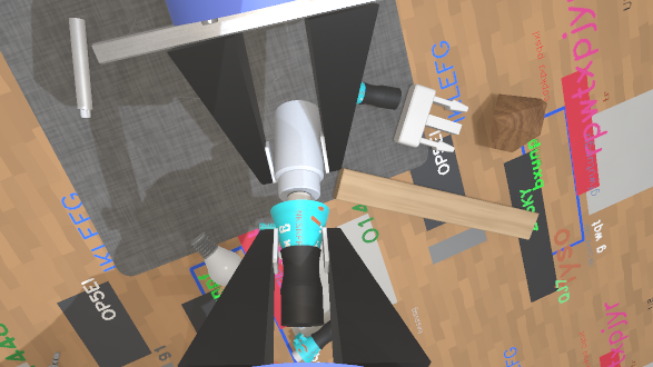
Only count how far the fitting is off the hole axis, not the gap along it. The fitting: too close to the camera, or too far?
Too close
